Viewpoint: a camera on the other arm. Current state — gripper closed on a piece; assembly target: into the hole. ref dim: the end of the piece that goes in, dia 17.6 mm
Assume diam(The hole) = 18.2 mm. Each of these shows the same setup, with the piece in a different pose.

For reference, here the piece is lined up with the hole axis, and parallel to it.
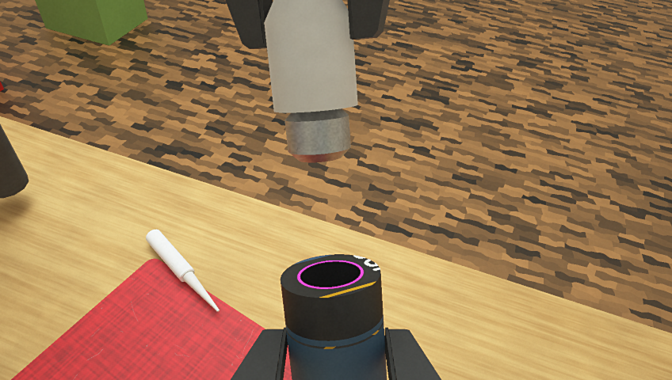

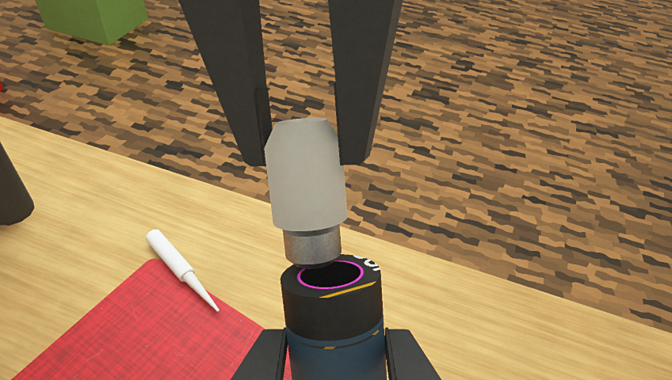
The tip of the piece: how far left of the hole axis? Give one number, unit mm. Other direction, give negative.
4.5
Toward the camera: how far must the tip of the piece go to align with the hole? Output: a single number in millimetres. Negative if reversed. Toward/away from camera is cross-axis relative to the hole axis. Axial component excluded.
7.6
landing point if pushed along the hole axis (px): [314, 265]
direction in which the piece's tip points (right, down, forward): [0.08, 0.96, 0.25]

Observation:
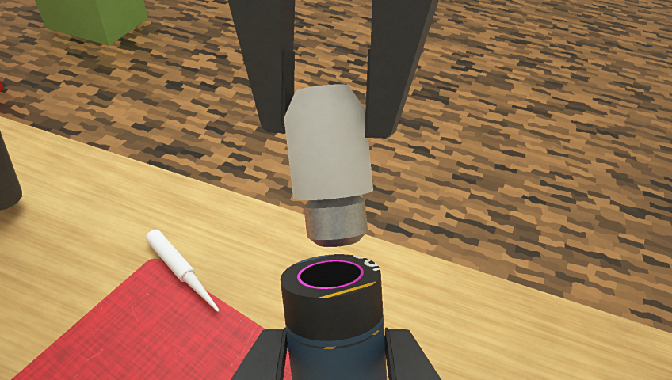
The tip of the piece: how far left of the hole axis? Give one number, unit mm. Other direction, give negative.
-3.1
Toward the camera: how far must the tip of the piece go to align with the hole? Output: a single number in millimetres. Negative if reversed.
-2.5
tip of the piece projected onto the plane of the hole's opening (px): [341, 276]
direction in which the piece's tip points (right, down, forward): [0.10, 0.99, 0.10]
